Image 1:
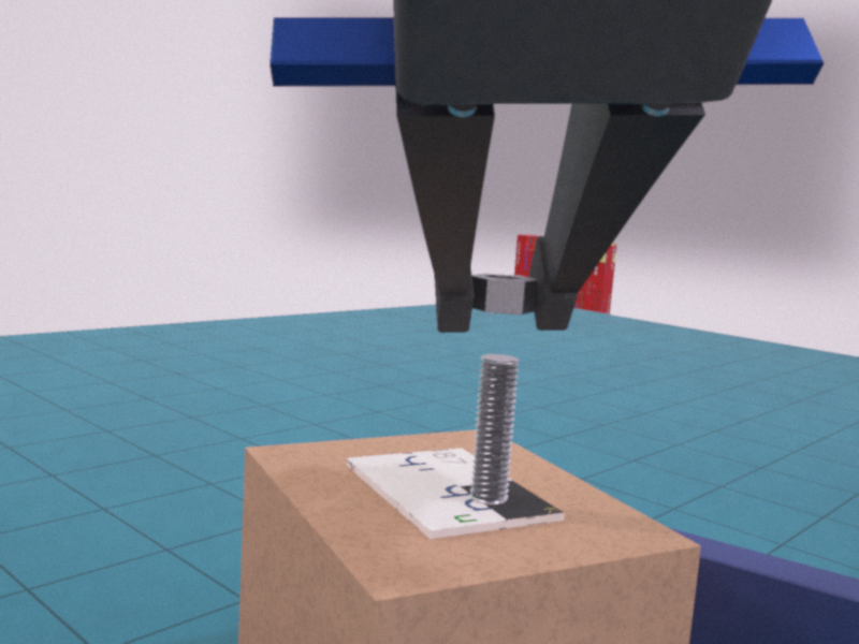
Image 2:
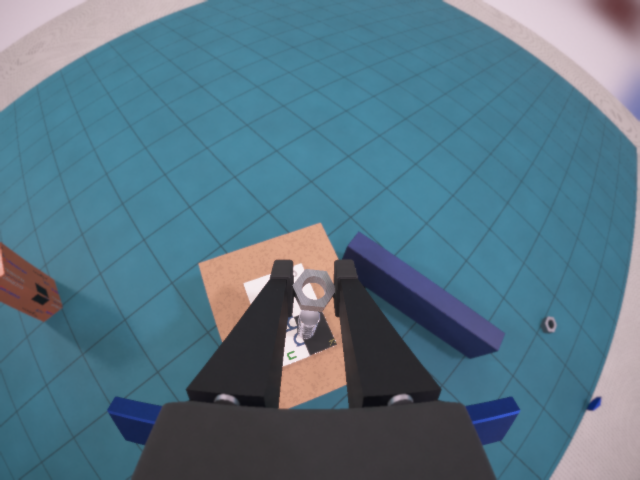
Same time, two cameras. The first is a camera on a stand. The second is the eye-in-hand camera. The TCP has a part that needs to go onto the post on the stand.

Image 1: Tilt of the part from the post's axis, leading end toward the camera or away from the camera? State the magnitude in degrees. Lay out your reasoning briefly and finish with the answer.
If it were straight, the part would be seen about 82° from end-on
It's seen about 82° from end-on
Its upper end leans 82 - 82 = 0°
Final answer: 0°
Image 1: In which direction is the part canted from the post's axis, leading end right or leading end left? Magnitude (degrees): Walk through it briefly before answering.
Leading end at (501, 309)
10 mm back along its center line: (504, 271)
If it were straight, that would be at (504, 271)
The difference has a component of 0.0 px left
At about 3.87 px/mm, that's 0.0 / 3.87 = 0.0 mm
Its upper end leans asin(0.0 / 10) = 0° that way
Final answer: 0°
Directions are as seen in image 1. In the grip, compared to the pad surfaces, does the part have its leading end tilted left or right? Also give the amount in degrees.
4° left
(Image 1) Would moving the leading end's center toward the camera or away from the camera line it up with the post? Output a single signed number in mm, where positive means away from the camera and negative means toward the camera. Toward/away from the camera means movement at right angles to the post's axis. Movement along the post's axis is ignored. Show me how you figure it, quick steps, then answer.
Image 1: leading end at (501, 309), post at (500, 357)
Image 2: leading end at (312, 293), post at (309, 316)
Let g be the gap along the axis, d the offset away from image 1's camera, and s the offset to the right in image 1
s ≈ -0.6 mm
In image 1 it looks 12.6 mm out along the axis: 0.98 g + 0.19 d = 12.6
In image 2 it looks 10.0 mm out along the axis: 0.24 g + 0.96 d + 0.11 s = 10.0
Solving: g = 11.4 mm, d = 7.6 mm
Final answer: -7.6
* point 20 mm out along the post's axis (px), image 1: (506, 279)
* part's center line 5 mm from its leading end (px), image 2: (313, 290)
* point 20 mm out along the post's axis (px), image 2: (313, 305)
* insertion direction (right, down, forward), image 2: [-0.08, 0.47, 0.88]
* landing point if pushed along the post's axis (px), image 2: (311, 300)
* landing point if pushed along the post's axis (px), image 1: (498, 352)
